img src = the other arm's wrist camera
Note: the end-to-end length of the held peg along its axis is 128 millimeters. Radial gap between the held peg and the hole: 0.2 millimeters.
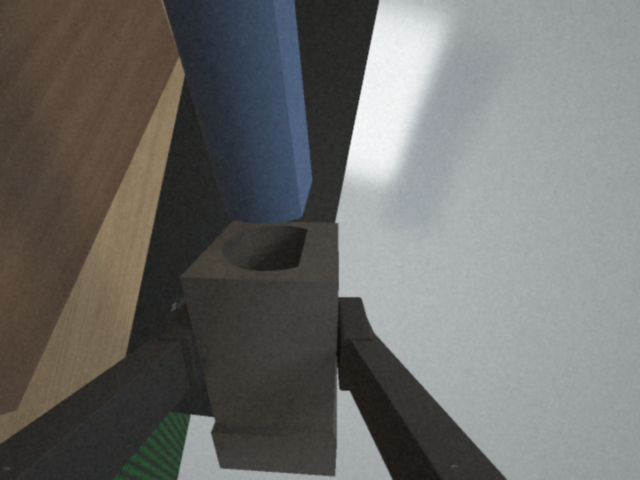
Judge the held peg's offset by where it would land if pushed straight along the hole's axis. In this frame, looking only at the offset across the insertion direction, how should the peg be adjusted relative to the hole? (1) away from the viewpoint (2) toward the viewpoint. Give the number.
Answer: 2
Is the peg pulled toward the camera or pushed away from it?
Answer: pushed
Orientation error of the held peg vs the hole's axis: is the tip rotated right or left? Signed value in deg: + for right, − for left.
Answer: 6
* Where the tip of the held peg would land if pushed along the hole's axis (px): (280, 241)
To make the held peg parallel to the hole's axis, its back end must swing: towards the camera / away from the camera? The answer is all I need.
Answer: Away
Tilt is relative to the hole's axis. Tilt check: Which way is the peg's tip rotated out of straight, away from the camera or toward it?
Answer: The tip is rotated 7° away from the camera.
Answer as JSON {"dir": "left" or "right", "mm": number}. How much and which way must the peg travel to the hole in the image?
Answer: {"dir": "left", "mm": 2}
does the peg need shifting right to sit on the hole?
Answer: no
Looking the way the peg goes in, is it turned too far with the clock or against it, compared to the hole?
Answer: With it
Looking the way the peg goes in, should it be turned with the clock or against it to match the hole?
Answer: Against it
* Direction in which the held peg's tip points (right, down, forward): [0.08, 0.83, 0.55]
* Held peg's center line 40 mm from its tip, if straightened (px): (268, 33)
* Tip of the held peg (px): (278, 197)
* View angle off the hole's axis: 64 degrees
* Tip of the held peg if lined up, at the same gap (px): (271, 199)
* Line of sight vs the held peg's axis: 67 degrees
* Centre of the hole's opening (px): (274, 244)
